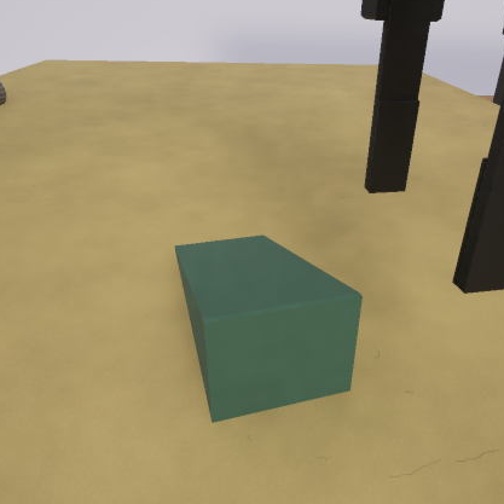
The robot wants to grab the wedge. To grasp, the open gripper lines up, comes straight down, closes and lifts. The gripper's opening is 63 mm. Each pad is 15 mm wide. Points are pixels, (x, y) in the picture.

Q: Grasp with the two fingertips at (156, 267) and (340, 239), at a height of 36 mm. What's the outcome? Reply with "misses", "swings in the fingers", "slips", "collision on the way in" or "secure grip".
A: misses
